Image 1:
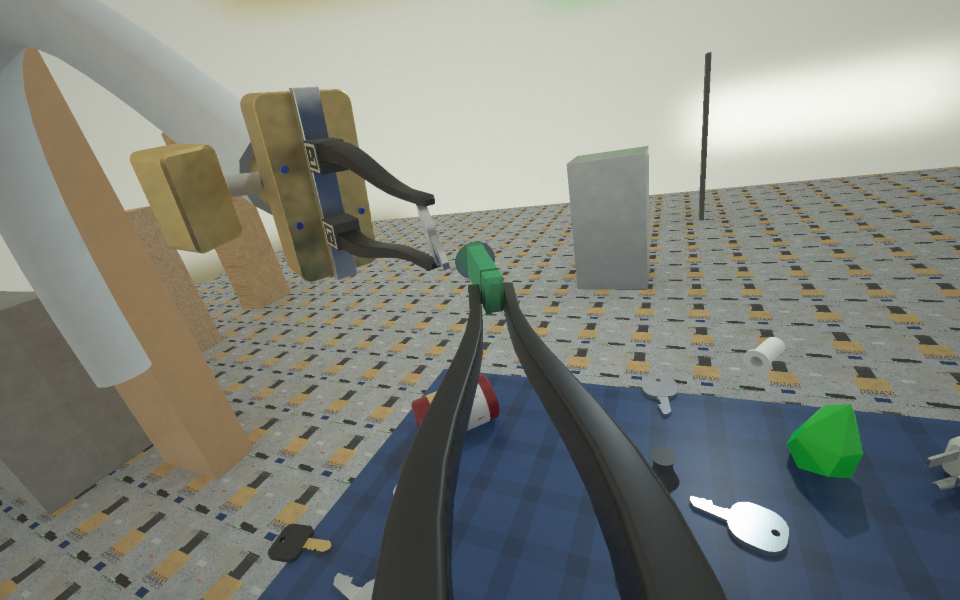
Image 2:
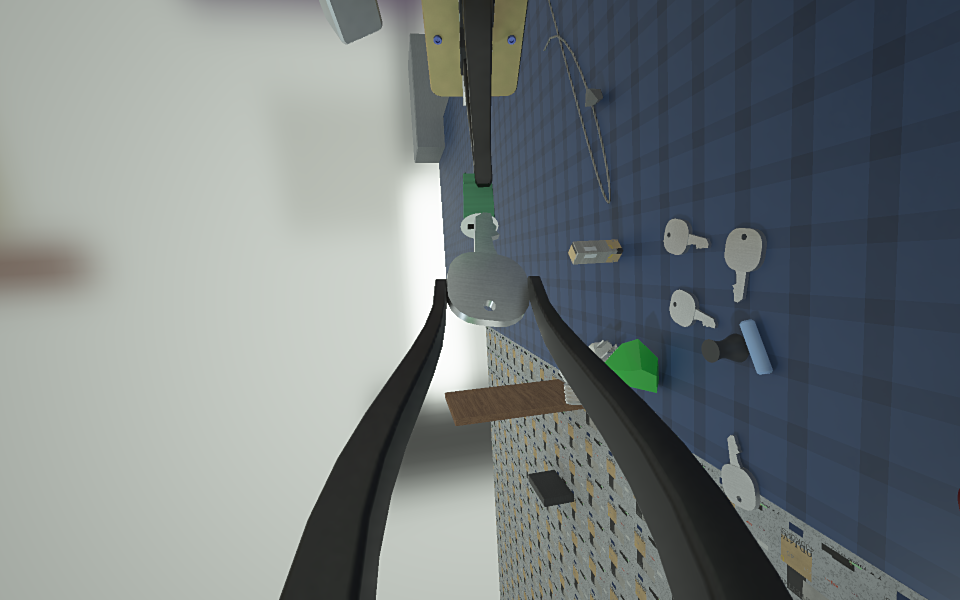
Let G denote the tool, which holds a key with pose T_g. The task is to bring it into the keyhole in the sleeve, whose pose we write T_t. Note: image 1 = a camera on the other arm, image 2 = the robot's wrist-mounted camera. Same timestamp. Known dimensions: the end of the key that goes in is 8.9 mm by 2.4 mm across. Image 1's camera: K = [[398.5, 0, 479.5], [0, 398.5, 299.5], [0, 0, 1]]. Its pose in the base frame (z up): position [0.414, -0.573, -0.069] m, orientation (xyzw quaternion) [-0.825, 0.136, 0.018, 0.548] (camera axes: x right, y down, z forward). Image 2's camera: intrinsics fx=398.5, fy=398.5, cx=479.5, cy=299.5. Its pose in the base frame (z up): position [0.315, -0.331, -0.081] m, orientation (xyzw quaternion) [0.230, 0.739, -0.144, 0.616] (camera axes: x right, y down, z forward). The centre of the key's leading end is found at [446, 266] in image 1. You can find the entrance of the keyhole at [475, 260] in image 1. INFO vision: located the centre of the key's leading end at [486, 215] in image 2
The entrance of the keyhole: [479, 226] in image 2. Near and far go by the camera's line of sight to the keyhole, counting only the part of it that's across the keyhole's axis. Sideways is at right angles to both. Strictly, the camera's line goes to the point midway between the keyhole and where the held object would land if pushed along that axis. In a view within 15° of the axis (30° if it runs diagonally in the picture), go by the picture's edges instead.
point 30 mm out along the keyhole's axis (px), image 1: [460, 233]
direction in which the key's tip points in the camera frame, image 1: [0.28, 0.50, -0.82]
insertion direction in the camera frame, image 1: [0.23, 0.47, -0.85]
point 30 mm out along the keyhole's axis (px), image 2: [482, 290]
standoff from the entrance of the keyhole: 3.7 mm
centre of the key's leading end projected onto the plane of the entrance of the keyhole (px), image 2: [486, 207]
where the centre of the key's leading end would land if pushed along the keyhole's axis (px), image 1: [447, 270]
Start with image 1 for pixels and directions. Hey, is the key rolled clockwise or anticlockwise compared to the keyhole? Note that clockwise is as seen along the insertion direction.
clockwise
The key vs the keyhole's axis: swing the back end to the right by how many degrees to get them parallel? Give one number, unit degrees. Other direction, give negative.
2
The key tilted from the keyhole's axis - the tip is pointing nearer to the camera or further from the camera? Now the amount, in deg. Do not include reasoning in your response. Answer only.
3 degrees further
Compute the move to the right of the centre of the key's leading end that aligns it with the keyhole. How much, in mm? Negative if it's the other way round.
10.5
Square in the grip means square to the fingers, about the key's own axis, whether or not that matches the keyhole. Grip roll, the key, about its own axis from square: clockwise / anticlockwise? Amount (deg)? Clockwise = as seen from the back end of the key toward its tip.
11 degrees clockwise
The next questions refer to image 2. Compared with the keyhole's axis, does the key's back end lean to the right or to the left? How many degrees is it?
2 degrees left
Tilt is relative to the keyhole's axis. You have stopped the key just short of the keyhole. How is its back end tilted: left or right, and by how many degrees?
Left, 2°
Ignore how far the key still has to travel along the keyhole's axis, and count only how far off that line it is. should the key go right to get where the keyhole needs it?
no
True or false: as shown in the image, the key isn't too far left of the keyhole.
True
